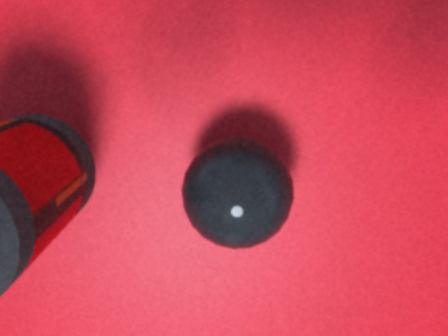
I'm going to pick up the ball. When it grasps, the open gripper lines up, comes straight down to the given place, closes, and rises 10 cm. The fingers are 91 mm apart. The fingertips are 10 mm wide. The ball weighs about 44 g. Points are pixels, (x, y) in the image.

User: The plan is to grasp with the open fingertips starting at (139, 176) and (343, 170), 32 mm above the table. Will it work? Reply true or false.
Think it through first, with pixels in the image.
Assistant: Way in: clear.
The fingers overlap it by 19 mm from their tips.
Width at the pads: 47 mm
Once gripped, the pads press on it about 20° from head-on.
Weight: about 44 g
Center of mass: (237, 192), 11 mm horizontally from the middle of where it's gripped
The pads can hold that.
Answer: true
